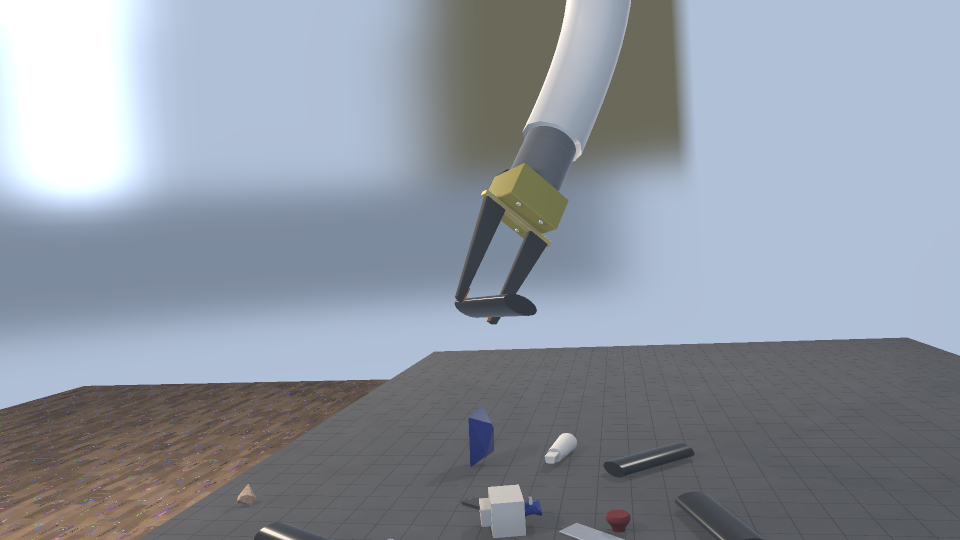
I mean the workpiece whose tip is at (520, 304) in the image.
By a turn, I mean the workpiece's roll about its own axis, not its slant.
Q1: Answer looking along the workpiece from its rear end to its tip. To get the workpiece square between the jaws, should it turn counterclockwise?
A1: Yes
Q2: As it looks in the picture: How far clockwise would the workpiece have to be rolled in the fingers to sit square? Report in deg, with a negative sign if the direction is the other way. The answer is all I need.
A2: 11
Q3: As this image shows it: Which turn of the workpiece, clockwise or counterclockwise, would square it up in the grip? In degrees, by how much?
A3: Clockwise, 11°
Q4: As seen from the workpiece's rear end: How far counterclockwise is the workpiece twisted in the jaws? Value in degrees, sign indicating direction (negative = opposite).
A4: -11
